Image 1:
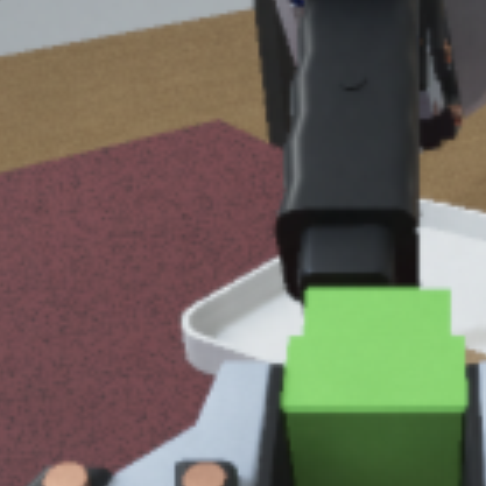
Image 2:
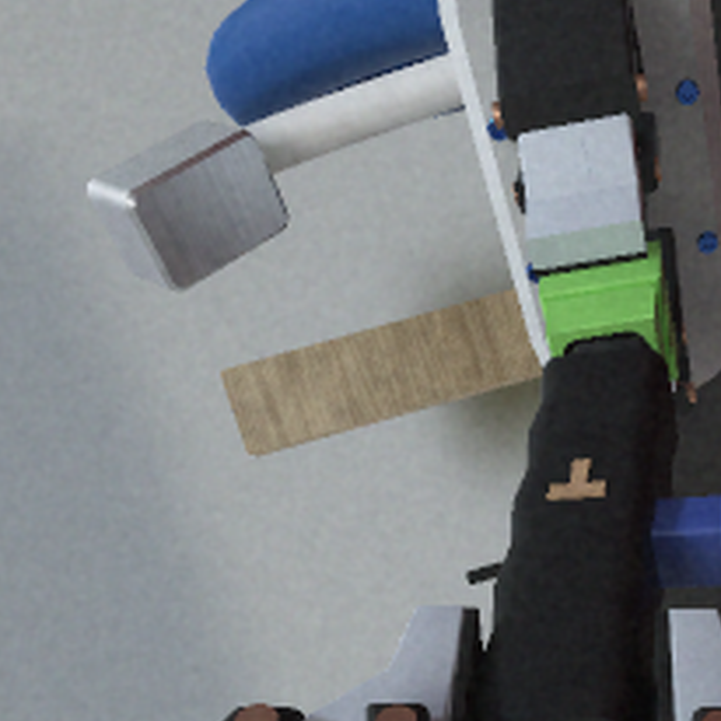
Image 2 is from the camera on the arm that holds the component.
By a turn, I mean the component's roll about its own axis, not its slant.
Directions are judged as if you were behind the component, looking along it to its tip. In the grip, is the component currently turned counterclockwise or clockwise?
counterclockwise

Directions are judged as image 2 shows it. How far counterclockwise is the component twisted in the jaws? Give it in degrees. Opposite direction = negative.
10
